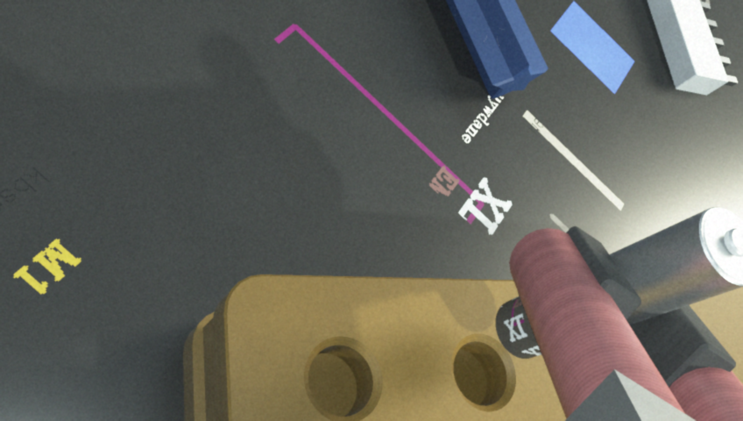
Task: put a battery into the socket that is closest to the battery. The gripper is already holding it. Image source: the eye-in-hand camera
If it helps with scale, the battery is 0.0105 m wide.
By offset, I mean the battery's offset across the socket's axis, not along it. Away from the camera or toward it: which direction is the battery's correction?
Toward the camera.
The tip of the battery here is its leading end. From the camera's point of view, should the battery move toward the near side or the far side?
Toward the near side.
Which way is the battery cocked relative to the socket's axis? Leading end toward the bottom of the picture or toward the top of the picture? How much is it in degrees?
0°
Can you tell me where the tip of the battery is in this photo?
(518, 329)
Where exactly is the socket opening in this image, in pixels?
(484, 371)
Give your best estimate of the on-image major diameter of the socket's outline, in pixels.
67 px
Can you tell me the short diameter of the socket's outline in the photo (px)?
51 px
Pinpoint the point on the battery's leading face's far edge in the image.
(539, 322)
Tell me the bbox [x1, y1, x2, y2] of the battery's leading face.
[495, 302, 541, 358]
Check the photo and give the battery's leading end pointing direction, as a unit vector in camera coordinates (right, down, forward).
[-0.44, 0.38, 0.82]
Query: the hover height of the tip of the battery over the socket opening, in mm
7 mm
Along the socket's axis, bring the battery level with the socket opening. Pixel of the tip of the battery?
(494, 339)
